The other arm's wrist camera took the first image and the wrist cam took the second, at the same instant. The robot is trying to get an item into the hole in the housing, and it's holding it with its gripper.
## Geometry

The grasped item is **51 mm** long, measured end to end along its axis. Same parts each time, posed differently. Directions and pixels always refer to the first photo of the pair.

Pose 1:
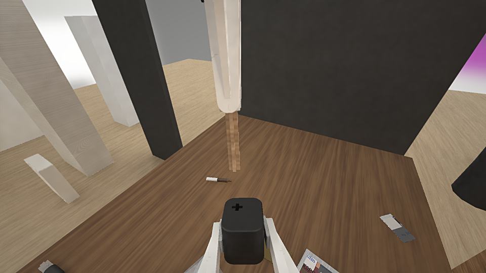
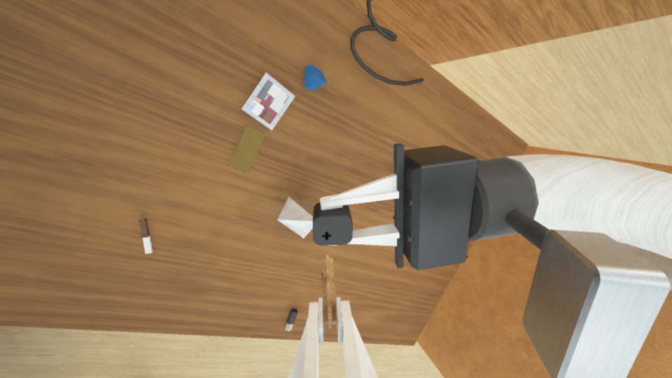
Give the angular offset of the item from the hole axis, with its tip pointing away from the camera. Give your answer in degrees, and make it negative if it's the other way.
0
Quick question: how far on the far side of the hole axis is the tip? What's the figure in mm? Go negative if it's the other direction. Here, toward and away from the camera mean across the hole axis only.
0
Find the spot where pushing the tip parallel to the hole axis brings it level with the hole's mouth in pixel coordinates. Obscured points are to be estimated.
(237, 207)
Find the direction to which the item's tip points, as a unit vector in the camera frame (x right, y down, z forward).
[0.04, 0.95, 0.30]

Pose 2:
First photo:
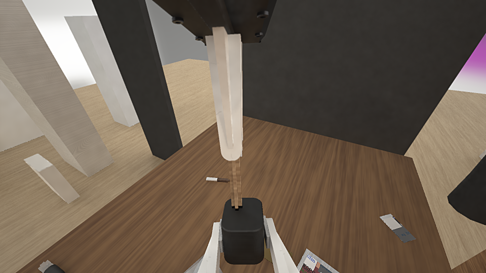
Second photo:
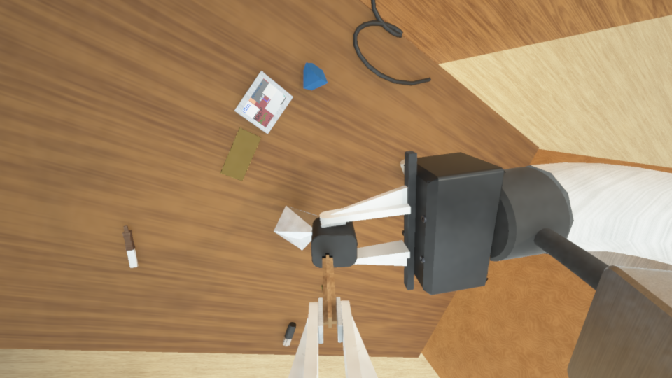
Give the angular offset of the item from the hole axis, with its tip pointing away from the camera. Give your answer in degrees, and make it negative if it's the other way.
0
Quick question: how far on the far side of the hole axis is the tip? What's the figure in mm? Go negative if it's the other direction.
0
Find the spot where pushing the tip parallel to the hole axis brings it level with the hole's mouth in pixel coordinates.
(237, 207)
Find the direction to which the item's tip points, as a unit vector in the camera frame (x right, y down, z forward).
[0.04, 0.95, 0.30]

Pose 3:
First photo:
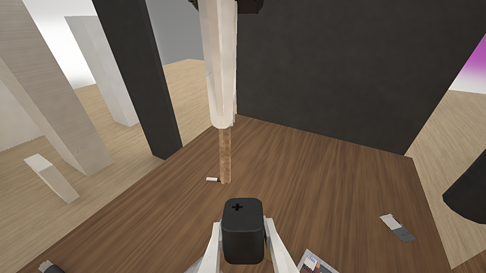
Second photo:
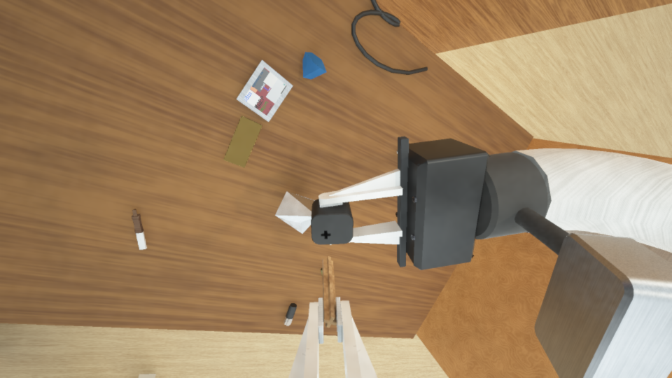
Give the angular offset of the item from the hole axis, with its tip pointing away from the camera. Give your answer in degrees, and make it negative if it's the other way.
1
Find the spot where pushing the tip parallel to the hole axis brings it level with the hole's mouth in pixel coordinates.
(227, 207)
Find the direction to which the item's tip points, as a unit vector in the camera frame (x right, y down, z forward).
[-0.02, 0.95, 0.30]

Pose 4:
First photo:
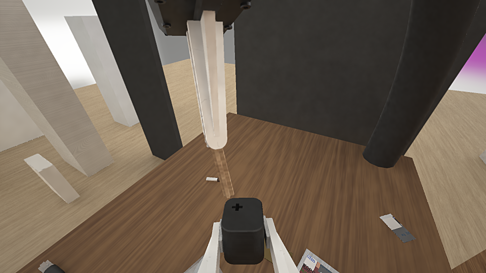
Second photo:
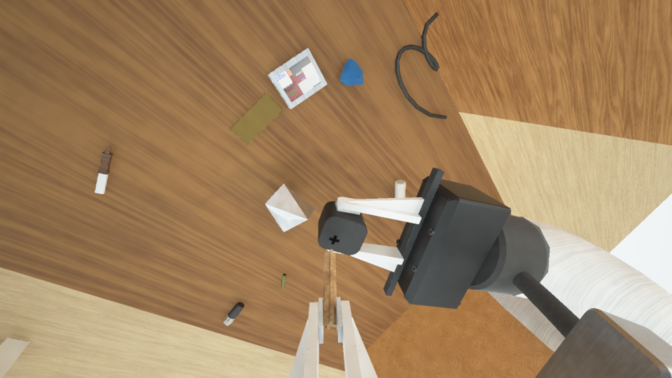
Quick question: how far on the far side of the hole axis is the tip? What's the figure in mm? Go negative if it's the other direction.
2
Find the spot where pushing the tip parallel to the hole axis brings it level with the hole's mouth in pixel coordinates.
(229, 205)
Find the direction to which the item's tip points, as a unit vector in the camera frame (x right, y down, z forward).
[0.20, 0.93, 0.30]

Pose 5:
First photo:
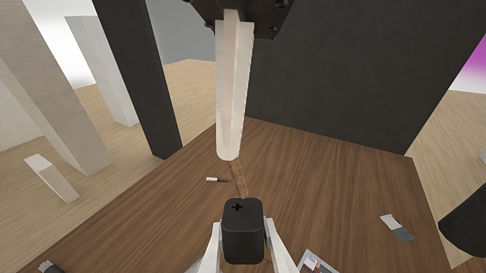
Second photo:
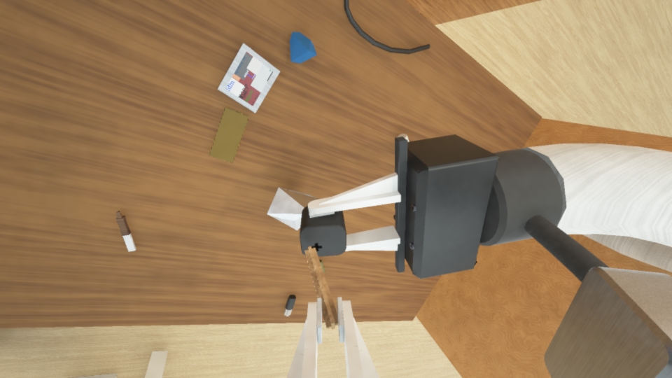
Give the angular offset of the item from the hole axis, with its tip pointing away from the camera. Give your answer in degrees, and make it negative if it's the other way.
14
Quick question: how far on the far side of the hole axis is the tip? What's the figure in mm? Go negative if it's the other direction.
4
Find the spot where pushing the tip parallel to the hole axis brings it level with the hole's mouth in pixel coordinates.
(243, 203)
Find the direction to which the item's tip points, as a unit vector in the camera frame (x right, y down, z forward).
[0.20, 0.83, 0.52]

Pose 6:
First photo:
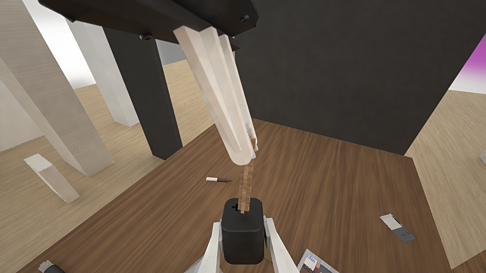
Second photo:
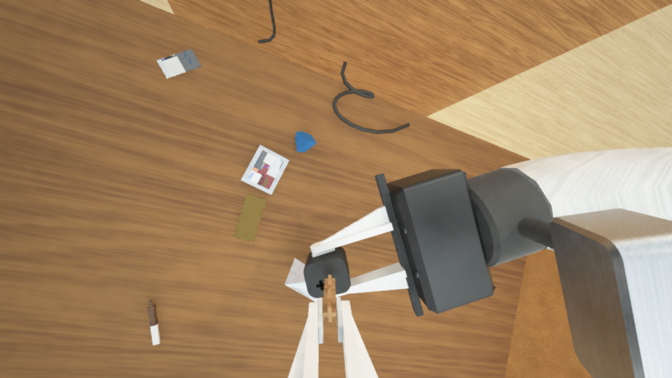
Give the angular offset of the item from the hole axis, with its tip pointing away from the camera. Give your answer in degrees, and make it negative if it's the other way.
3
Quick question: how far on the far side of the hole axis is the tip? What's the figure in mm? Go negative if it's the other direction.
-8
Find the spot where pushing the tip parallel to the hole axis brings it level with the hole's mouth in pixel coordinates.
(243, 214)
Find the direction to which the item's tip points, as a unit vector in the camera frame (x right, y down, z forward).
[-0.07, 0.94, 0.34]
